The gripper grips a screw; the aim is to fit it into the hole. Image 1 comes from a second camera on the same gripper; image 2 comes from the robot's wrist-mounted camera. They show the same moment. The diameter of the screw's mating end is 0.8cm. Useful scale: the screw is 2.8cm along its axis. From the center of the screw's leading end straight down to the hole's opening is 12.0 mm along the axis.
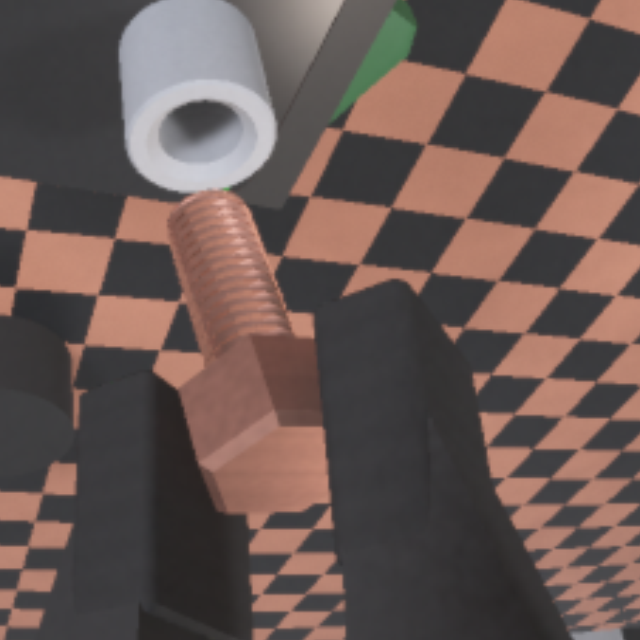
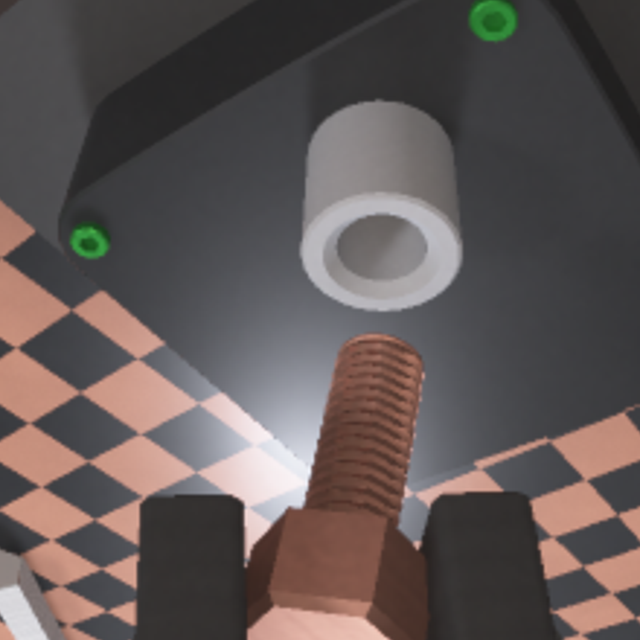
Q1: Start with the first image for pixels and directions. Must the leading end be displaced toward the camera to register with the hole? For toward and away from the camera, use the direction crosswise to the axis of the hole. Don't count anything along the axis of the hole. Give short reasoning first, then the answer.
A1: The first image: leading end at (207, 220), hole at (201, 141)
The second image: leading end at (380, 361), hole at (382, 257)
Let g be the gap along the axis, d the offset away from the first image's camera, and s the offset to the right in the first image
s ≈ -0.6 mm
In the first image it looks 7.2 mm out along the axis: 0.68 g + 0.74 d = 7.2
In the second image it looks 9.2 mm out along the axis: 0.68 g - 0.62 d - 0.4 s = 9.2
Solving: g = 12.0 mm, d = -1.3 mm
Answer: No

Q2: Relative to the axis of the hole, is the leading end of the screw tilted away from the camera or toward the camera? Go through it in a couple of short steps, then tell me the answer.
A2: Leading end at (207, 220)
20 mm back along its center line: (263, 388)
If it were straight, that would be at (233, 403)
The difference has a component of 9.0 px toward the camera
At about 6.86 px/mm, that's 9.0 / 6.86 = 1.3 mm
Its rear end leans asin(1.3 / 20) = 4° that way, so its leading end points away from the camera
Answer: Away

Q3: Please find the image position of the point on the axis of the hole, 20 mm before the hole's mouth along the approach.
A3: (225, 295)

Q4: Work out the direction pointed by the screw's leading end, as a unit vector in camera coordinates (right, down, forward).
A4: [-0.22, -0.73, 0.65]

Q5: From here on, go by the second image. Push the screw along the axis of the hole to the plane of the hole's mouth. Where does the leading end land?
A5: (380, 268)

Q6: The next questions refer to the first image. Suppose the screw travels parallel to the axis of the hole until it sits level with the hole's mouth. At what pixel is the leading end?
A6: (194, 133)

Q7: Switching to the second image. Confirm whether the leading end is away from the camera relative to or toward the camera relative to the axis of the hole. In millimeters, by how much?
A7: 1.4 mm away

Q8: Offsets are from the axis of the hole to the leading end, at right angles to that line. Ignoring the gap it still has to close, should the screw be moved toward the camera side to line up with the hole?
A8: Yes
